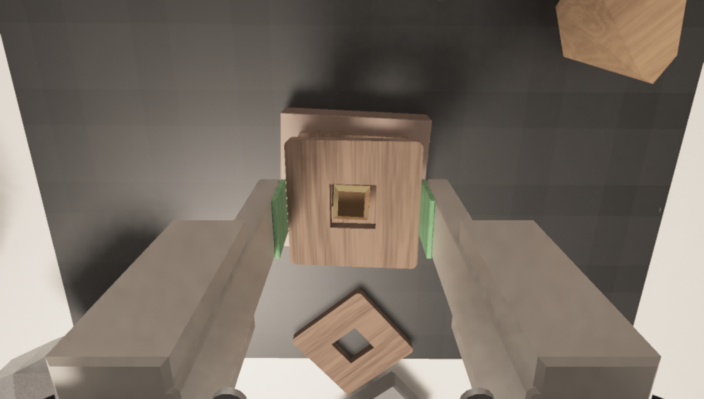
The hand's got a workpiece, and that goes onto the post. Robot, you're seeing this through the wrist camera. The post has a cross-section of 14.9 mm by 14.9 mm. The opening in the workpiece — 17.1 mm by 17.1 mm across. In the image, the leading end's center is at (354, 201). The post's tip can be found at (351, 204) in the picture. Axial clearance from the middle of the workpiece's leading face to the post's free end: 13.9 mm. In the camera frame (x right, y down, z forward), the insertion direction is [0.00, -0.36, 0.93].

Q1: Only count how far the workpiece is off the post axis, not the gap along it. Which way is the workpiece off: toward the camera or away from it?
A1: Toward the camera, 6 mm.
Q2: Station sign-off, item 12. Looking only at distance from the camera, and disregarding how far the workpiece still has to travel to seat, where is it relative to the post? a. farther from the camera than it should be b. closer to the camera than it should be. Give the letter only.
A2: b
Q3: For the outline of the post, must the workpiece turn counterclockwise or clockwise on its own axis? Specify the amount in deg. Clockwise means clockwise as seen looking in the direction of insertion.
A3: Clockwise, 3°
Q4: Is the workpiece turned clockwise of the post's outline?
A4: No.
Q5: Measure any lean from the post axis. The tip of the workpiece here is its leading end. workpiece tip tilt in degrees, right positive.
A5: 5
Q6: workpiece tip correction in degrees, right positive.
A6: -5
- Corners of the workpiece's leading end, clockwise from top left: (286, 136), (422, 138), (416, 262), (293, 257)
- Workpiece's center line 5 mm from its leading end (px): (352, 206)
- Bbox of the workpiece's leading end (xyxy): [286, 136, 422, 262]
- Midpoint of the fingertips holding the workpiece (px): (353, 205)
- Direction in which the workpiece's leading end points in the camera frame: [0.08, -0.35, 0.93]
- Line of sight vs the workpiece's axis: 20°
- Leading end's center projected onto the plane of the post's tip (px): (354, 190)
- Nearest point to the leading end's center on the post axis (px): (351, 217)
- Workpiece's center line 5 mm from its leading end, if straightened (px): (354, 206)
